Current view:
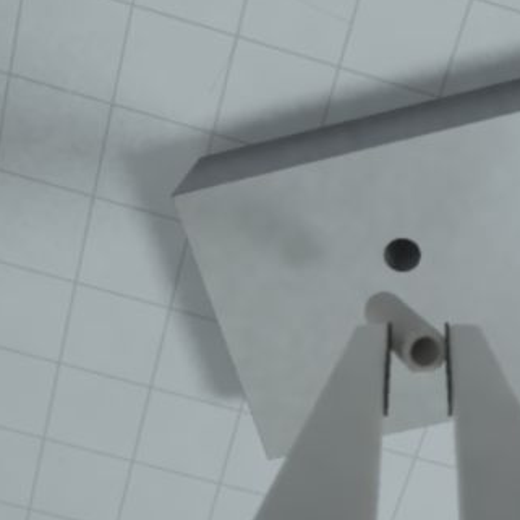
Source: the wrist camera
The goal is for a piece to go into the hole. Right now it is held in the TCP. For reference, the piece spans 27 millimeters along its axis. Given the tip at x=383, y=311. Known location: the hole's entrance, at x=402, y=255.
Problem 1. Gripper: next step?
Tilt the piece's rear end 15° left and 16° away from the camera, pivoting on its tip. Shift the piece 3 mm right and 1 mm toward the camera. Then slide it straight in.
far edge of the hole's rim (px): x=401, y=272
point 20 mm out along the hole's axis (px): x=400, y=299
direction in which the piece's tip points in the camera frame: [-0.26, -0.06, 0.96]
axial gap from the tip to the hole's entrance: 24 mm
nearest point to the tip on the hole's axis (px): x=400, y=309
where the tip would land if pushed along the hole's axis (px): x=387, y=257
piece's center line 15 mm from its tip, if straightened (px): x=380, y=354
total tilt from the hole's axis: 22°
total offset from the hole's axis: 3 mm
